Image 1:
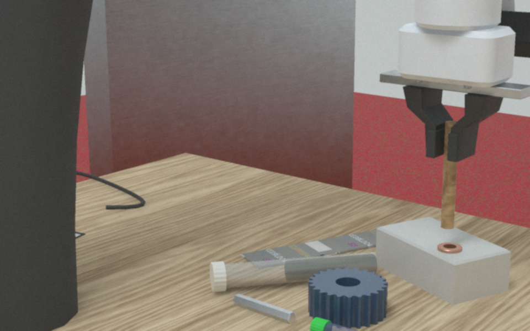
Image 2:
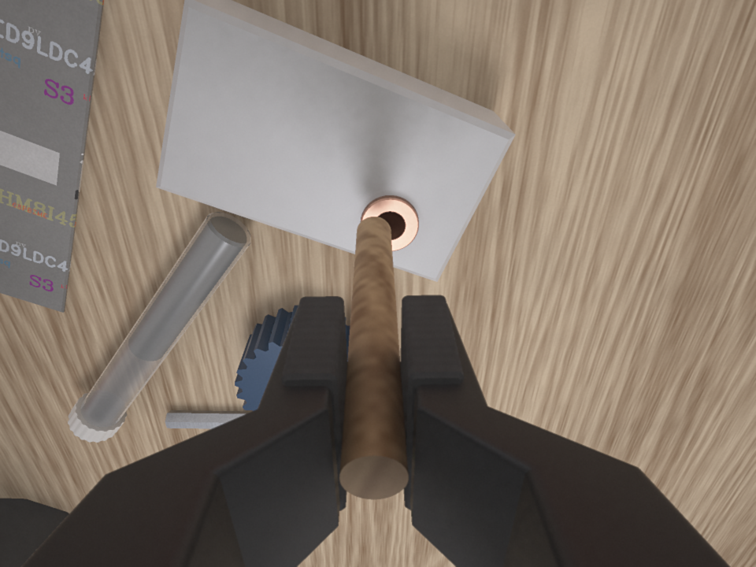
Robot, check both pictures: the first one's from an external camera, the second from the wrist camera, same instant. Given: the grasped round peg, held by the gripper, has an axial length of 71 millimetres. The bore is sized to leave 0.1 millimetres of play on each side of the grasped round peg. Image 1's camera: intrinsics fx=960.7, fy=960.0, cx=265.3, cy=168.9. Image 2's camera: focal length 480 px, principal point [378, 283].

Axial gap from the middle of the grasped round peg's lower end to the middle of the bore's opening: 11 mm
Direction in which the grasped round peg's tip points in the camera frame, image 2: [-0.01, -0.53, 0.85]
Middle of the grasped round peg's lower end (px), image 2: [373, 232]
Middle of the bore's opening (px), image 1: [449, 246]
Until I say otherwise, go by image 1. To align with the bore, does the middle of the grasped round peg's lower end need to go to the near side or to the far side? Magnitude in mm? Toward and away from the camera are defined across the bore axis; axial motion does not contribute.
Near side, 5 mm
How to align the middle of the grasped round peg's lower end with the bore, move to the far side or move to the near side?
Near side
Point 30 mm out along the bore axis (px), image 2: [393, 283]
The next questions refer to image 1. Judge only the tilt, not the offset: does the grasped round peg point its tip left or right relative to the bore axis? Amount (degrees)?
0.0°
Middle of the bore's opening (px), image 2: [389, 226]
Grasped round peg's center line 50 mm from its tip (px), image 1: [450, 153]
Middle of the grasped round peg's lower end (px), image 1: [447, 227]
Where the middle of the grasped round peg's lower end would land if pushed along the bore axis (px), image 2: [373, 214]
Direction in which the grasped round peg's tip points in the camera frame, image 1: [0.01, 0.96, 0.26]
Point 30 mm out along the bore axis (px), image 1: [451, 202]
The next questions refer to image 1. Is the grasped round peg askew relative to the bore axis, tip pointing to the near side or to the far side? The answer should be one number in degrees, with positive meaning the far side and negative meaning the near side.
0.0
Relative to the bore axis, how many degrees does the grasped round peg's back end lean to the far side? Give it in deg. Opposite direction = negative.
0.0
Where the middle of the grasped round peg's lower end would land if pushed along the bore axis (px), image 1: [446, 243]
